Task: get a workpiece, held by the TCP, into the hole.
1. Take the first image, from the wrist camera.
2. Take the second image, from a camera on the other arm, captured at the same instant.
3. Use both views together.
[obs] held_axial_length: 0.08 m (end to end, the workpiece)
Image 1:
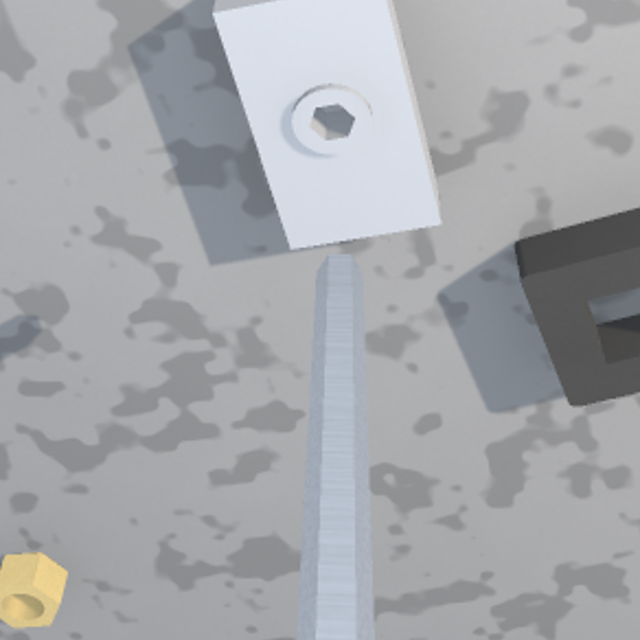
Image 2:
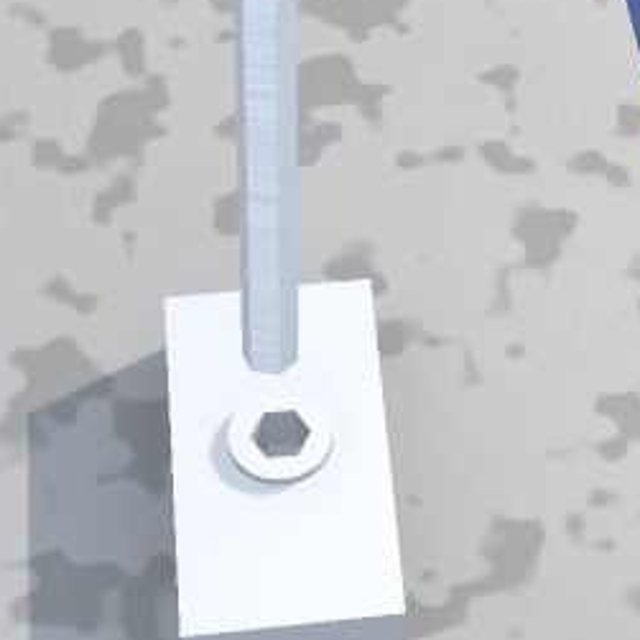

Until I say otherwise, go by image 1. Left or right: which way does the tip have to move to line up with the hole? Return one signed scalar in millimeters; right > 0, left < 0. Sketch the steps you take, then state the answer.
Tip at [339, 271], hole at [332, 122]
Gap along the axis ≈ 22.8 mm
Pushed straight in, it lands at [341, 155]
Its miss has a component of 10.4 px right
Scale that way ≈ 7.22 px/mm
Offset = 10.4 / 7.22 = 1.4 mm
So: -1.4

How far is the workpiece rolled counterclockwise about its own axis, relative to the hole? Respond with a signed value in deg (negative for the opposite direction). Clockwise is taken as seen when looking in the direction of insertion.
-14

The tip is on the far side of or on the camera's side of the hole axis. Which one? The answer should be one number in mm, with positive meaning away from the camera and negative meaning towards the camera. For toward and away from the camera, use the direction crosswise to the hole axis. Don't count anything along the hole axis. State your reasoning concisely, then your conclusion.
Image 1: tip at [339, 271], hole at [332, 122]
Image 2: tip at [270, 359], hole at [280, 433]
Let g be the gap along the axis, d the offset away from image 1's camera, and s the offset to the right in image 1
s ≈ 1.4 mm
In image 1 it looks 17.8 mm out along the axis: 0.58 g + 0.81 d - 0.01 s = 17.8
In image 2 it looks 7.3 mm out along the axis: 0.53 g - 0.81 d - 0.23 s = 7.3
Solving: g = 22.9 mm, d = 5.6 mm
So: 5.6

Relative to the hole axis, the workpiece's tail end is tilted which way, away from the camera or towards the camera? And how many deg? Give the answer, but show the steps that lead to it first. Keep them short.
If it were straight, the workpiece would be seen about 43° from end-on
It's seen about 28° from end-on
Its tail end leans 43 - 28 = 15° towards the camera, so its tip points away from the camera
So: towards, 15 deg
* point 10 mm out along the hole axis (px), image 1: [330, 168]
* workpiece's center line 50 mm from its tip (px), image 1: [336, 600]
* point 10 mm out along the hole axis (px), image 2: [274, 382]
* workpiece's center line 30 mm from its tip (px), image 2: [266, 110]
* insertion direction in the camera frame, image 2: [-0.03, 0.61, 0.79]
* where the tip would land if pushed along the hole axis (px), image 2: [284, 480]
